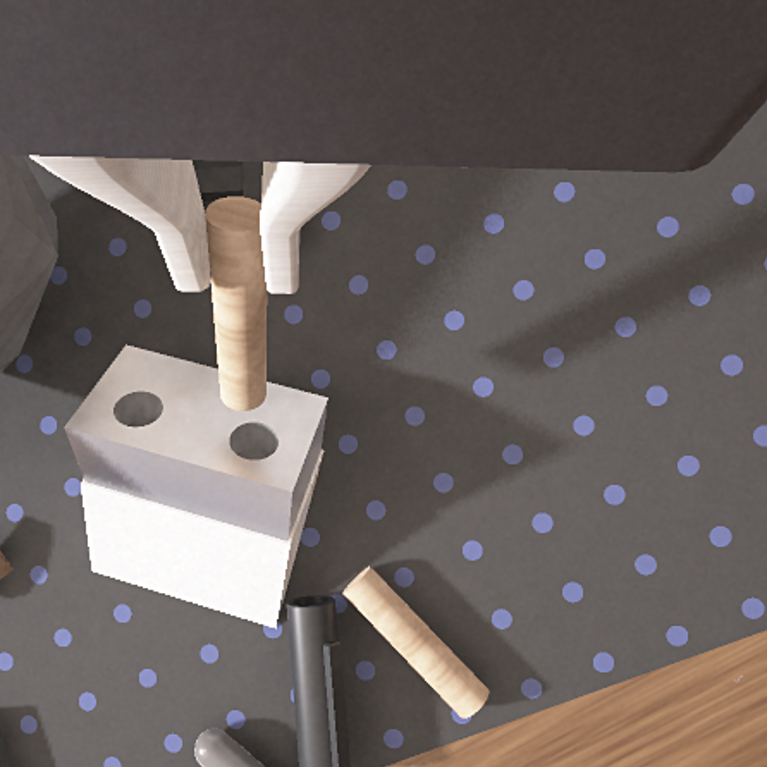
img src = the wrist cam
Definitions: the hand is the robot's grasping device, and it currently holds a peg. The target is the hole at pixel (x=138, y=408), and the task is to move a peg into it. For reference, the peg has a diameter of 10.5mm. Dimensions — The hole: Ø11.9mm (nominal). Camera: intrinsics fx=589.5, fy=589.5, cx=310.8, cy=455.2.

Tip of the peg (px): [243, 393]
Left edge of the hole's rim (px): [113, 411]
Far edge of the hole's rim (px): [137, 391]
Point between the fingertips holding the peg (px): [239, 268]
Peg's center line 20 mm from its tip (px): [241, 327]
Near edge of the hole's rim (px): [139, 426]
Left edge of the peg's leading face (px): [220, 396]
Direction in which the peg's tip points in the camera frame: [-0.07, 0.59, 0.80]
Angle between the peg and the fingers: 21°
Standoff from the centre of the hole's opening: 10.1 mm
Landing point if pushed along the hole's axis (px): [244, 422]
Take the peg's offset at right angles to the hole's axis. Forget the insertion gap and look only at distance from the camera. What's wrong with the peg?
Too close to the camera.
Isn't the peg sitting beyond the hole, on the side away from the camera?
No
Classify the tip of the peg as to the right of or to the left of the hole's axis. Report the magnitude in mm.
24.7 mm right
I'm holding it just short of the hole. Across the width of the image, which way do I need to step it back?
To the left.
